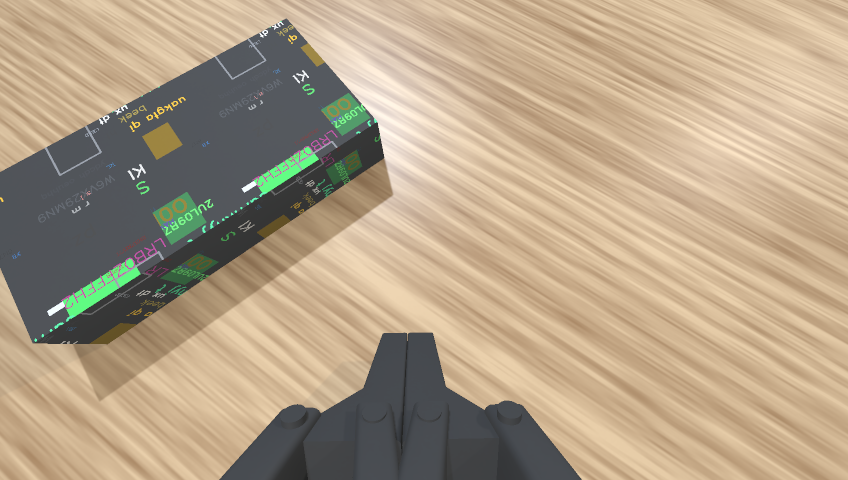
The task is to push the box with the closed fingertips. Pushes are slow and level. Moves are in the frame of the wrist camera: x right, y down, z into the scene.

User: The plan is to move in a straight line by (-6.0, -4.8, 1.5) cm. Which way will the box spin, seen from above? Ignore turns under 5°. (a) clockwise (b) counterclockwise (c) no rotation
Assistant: c
